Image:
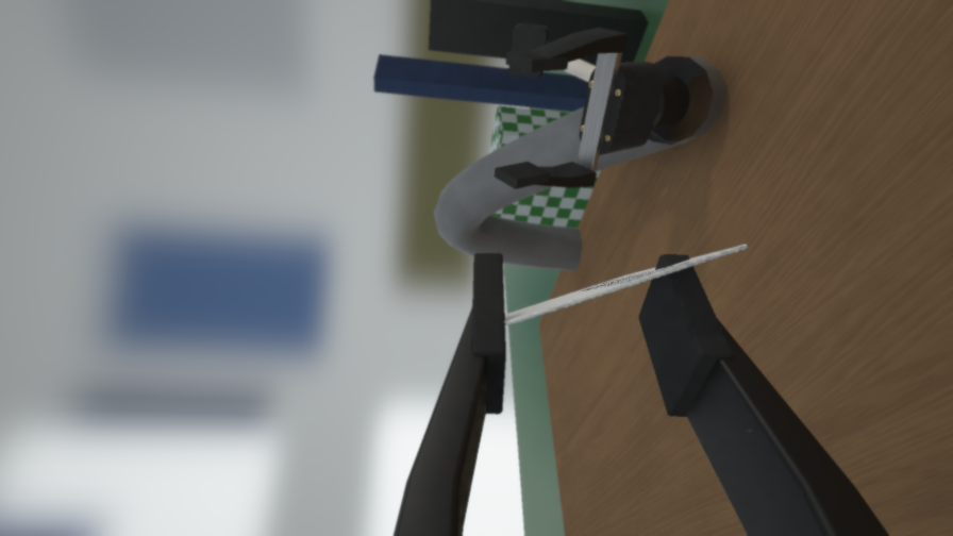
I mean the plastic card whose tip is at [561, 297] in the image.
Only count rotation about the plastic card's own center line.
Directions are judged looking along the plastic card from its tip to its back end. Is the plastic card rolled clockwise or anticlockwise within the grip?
Clockwise

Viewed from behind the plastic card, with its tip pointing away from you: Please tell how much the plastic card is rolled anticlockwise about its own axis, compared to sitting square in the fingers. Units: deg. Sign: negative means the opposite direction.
18

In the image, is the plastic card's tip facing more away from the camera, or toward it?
Away

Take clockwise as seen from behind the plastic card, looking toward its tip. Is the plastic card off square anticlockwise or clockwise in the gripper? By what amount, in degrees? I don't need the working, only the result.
18° anticlockwise
